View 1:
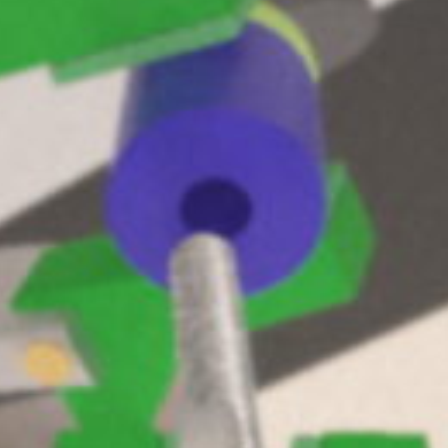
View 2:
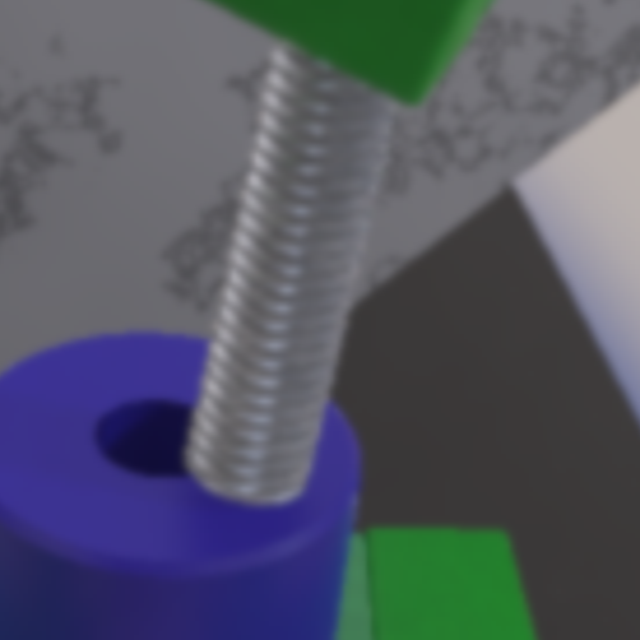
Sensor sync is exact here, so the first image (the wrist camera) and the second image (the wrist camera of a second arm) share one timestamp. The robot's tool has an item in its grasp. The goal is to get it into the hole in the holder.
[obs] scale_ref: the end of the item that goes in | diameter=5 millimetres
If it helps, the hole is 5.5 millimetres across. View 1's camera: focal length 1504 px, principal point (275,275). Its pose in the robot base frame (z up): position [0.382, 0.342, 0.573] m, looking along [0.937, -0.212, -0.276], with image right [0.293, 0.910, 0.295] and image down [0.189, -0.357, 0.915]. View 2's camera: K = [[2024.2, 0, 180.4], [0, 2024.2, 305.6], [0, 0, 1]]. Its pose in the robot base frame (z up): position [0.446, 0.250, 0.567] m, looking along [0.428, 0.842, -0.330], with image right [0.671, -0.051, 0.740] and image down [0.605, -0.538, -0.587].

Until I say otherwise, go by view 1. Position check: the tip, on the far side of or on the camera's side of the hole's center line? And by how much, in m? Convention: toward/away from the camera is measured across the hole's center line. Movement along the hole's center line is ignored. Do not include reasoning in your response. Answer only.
far side, 0.0041 m

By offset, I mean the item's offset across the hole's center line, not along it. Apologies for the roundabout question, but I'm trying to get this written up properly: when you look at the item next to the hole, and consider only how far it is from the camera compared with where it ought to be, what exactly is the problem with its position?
It's too far from the camera

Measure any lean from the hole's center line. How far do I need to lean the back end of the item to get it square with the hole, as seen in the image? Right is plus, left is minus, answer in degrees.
-5.8°

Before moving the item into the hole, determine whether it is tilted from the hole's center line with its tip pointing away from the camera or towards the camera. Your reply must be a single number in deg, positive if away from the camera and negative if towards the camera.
-3.6

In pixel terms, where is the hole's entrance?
(215,210)

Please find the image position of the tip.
(202,260)

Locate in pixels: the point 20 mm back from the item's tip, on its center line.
(223,439)

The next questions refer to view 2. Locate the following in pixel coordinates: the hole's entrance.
(160,437)

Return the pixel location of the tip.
(246,471)

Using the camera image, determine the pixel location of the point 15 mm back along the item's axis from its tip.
(323,127)

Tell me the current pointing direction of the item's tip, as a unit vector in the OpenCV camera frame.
[-0.17, 0.87, 0.47]

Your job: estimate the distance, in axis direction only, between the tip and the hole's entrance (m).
0.0004 m

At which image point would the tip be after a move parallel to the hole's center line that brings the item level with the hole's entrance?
(245,480)

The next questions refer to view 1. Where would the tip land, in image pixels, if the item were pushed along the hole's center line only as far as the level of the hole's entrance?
(202,257)
